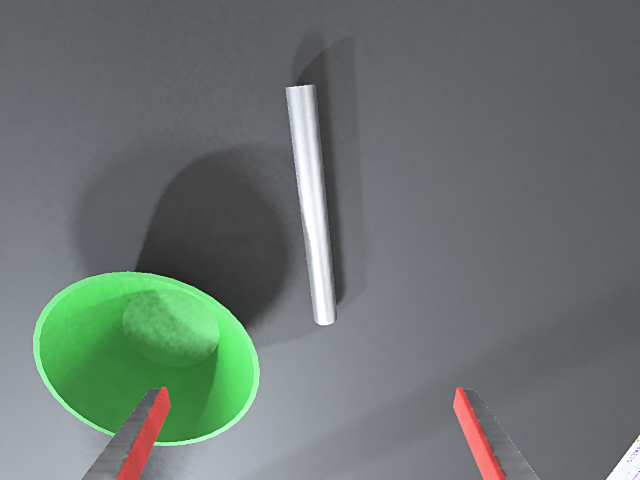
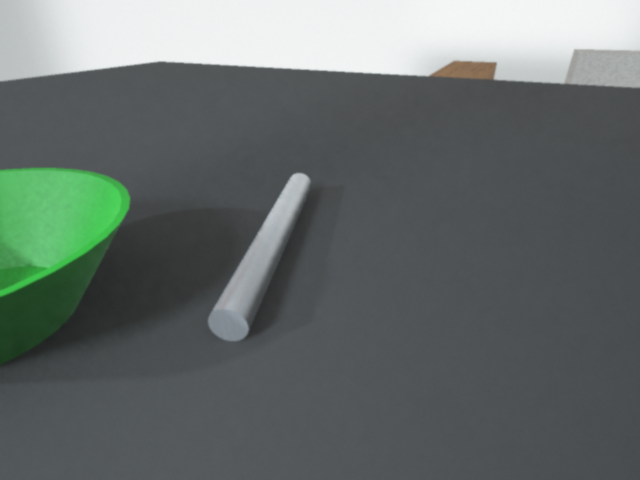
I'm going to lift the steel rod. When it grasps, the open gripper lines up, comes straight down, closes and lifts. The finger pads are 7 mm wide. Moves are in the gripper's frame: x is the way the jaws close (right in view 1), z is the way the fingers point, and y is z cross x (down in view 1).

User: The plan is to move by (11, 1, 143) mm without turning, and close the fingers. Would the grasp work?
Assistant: No.

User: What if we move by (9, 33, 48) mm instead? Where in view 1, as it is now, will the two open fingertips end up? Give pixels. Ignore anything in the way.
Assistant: (245, 365) and (425, 365)

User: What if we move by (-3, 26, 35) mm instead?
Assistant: (205, 373) and (404, 374)

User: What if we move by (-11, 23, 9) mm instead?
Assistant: (155, 430) and (398, 430)

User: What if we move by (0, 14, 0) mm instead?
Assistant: (176, 436) and (446, 435)

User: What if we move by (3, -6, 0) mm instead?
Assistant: (178, 378) and (471, 379)

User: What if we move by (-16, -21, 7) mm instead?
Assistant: (102, 314) and (396, 315)

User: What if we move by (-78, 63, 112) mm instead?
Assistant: (120, 328) and (245, 328)
